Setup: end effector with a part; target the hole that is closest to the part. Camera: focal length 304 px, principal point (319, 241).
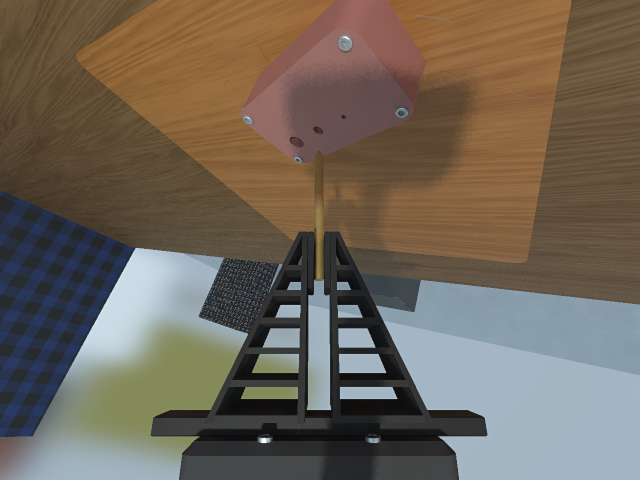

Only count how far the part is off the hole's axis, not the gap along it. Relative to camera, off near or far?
Near
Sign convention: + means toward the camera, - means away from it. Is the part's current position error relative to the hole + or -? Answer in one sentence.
The error is +.
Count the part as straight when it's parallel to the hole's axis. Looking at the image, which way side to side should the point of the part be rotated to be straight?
Right
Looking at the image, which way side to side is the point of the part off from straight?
Left
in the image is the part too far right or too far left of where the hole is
too far right
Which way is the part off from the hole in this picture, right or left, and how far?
Right, 4.1 mm
